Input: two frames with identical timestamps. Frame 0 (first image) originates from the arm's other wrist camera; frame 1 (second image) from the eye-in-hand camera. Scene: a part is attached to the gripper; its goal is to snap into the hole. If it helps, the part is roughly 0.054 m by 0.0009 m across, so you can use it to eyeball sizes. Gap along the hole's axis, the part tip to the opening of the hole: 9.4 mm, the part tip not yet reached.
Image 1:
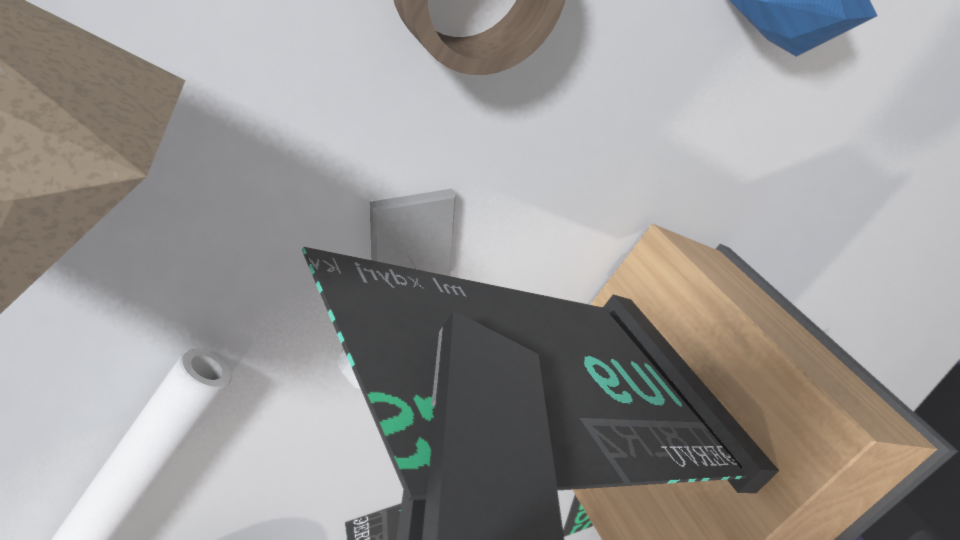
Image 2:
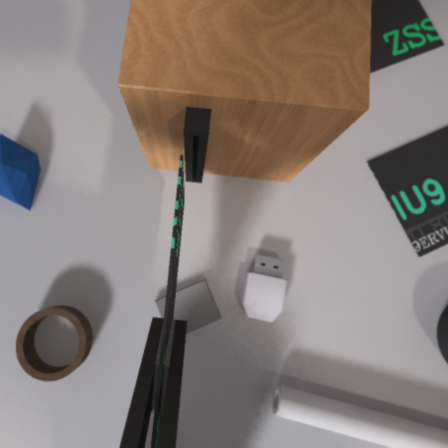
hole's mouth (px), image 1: (667, 382)
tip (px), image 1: (666, 383)
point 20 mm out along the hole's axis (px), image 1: (617, 373)
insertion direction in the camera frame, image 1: [0.76, 0.21, 0.61]
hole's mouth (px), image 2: (194, 162)
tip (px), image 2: (182, 181)
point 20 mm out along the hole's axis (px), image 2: (189, 212)
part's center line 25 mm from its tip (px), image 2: (176, 248)
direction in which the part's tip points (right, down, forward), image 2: [0.09, -0.97, 0.22]
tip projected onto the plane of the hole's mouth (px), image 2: (185, 157)
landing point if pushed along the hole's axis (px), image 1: (689, 387)
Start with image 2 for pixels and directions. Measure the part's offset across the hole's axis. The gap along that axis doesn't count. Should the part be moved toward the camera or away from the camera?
away from the camera
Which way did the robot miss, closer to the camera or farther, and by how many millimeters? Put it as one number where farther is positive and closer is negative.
-5 mm
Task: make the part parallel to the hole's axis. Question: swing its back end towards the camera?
no
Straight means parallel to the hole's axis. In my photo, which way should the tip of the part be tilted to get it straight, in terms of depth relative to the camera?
Toward the camera
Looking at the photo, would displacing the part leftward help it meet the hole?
No
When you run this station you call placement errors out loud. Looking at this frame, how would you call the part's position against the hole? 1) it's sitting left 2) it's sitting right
1
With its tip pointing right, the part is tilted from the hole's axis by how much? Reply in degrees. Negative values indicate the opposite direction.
-1
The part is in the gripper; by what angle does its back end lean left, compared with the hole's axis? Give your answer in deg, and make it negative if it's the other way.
-1
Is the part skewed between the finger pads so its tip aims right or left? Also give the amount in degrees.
1° left
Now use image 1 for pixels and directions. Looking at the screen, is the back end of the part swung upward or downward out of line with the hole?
downward
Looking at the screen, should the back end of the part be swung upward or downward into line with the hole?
upward
